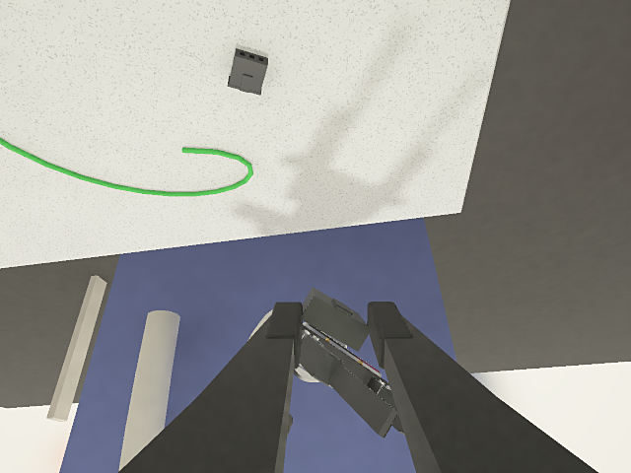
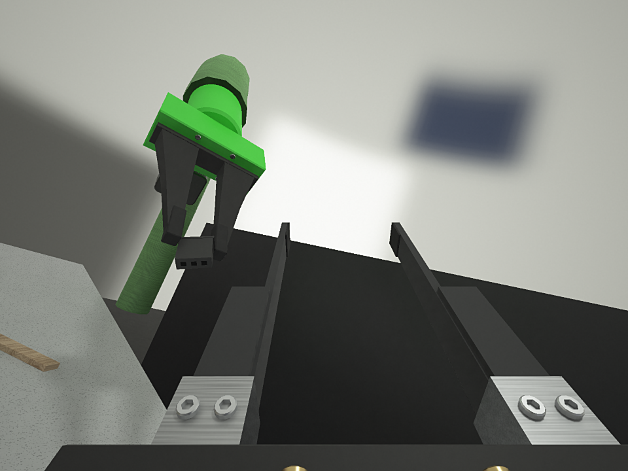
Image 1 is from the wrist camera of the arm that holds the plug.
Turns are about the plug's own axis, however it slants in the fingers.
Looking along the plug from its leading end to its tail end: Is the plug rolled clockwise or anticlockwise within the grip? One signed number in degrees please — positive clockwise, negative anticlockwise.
-30
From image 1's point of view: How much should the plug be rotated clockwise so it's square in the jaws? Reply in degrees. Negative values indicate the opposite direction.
-30
